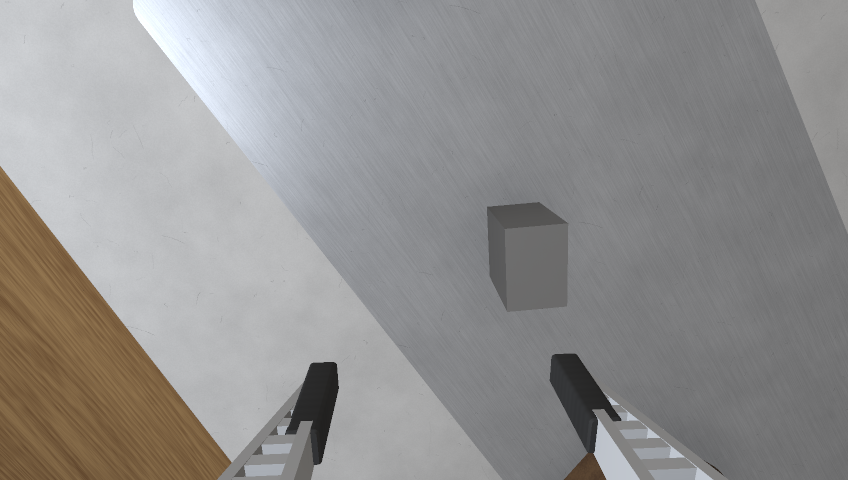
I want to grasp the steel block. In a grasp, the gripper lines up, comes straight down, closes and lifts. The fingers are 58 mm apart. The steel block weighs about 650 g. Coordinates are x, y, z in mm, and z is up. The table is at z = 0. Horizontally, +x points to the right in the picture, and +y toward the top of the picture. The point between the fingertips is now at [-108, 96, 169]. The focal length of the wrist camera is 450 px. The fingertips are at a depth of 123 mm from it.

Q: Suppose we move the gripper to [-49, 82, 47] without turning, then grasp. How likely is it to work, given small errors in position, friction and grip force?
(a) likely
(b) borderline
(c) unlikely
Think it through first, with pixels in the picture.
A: Open fingertips: [479, 267] and [585, 264]
Their height above the table: 47 mm
Way in: clear.
The fingers overlap it by 6 mm from their tips.
Width at the pads: 33 mm
Once gripped, the pads press on it head-on.
Weight: about 650 g
Center of mass: [524, 253], 1 mm horizontally from the middle of where it's gripped
The pads can hold that.
Answer: a

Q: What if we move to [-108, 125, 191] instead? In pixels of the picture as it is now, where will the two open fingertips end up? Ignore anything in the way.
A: [315, 315] and [593, 306]

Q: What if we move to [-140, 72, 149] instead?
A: [252, 406] and [430, 399]
